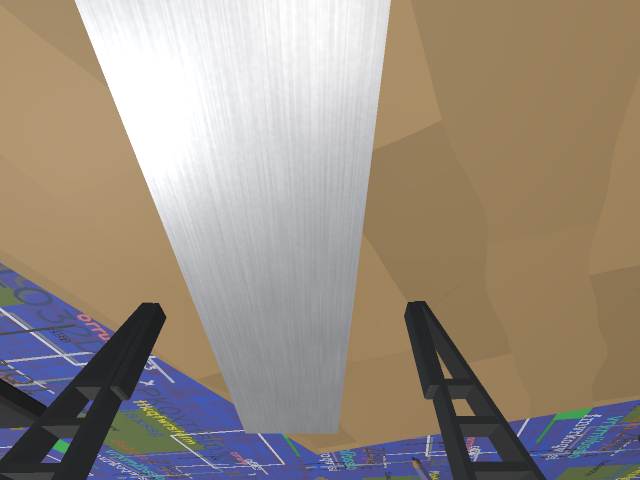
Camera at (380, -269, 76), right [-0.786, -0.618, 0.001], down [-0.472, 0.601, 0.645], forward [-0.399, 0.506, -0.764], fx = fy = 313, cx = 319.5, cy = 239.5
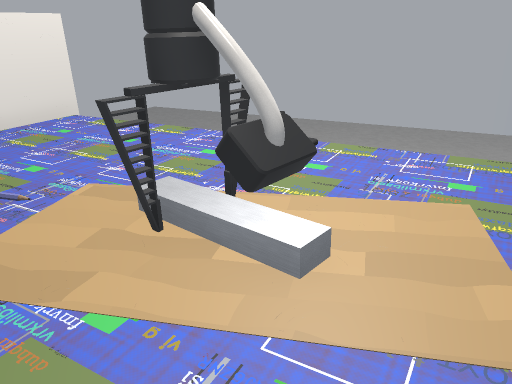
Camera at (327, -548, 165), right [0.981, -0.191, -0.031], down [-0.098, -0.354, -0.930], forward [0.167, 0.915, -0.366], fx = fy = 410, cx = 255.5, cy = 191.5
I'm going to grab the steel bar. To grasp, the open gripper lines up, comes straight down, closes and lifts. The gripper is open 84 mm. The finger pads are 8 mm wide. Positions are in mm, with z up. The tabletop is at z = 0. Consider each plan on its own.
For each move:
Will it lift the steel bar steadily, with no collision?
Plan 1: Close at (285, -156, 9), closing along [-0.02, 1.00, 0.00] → No.
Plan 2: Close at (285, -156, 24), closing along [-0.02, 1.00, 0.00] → No.
